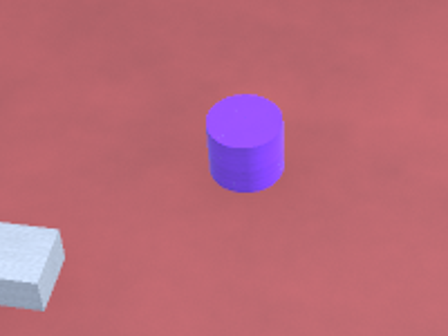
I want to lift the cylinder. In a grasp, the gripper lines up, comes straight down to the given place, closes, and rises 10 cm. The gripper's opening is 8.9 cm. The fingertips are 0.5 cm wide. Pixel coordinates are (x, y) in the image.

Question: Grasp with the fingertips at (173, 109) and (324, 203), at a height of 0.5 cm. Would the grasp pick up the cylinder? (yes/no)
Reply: yes
